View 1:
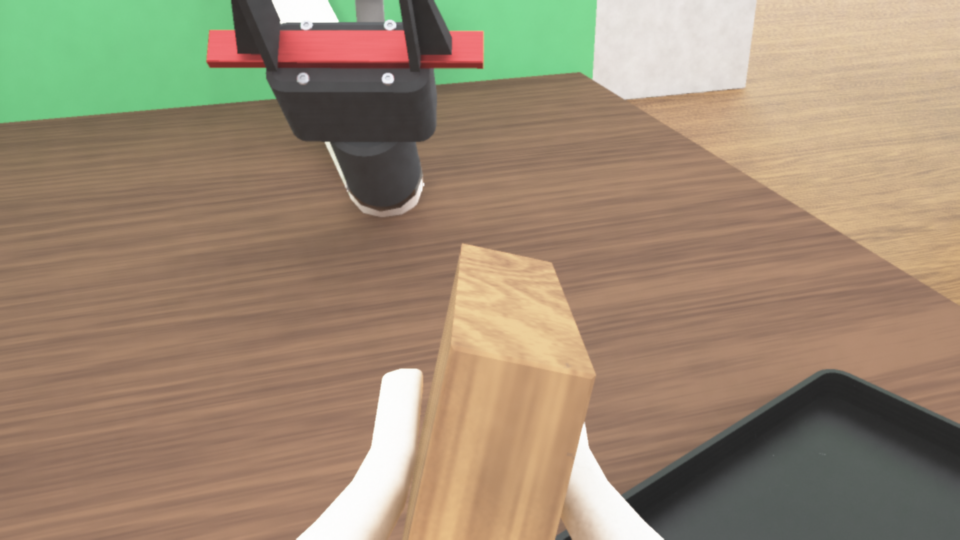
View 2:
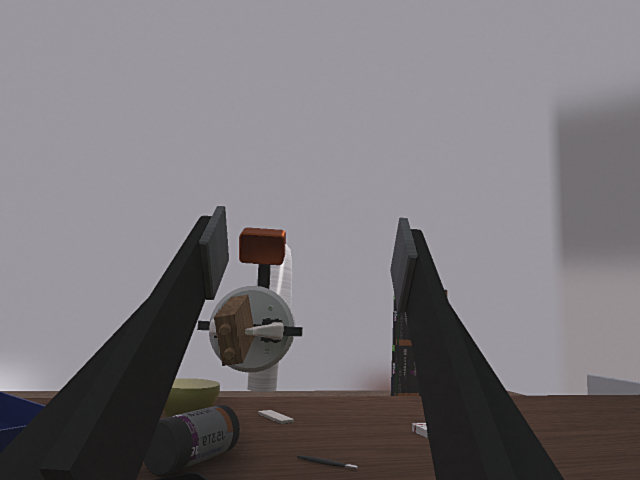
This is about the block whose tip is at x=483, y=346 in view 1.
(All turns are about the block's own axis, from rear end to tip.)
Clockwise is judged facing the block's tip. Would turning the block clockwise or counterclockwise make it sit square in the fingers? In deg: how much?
12° clockwise
